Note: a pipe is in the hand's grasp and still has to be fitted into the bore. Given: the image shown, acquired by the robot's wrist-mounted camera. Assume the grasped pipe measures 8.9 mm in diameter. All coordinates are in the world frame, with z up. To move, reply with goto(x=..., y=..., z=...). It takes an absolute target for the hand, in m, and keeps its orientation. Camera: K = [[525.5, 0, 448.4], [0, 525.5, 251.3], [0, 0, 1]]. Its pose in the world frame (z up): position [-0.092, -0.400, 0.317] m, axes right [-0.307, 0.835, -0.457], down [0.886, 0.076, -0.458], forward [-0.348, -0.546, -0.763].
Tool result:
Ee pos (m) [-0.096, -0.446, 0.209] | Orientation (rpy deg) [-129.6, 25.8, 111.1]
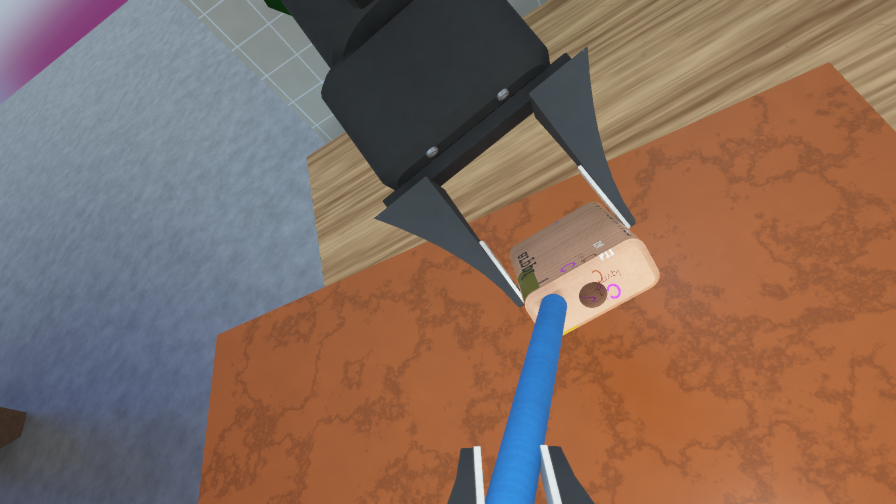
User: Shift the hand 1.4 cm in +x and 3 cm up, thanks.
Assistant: goto(x=-0.082, y=-0.446, z=0.239)
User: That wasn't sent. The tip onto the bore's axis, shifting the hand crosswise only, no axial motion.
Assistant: goto(x=-0.102, y=-0.434, z=0.204)
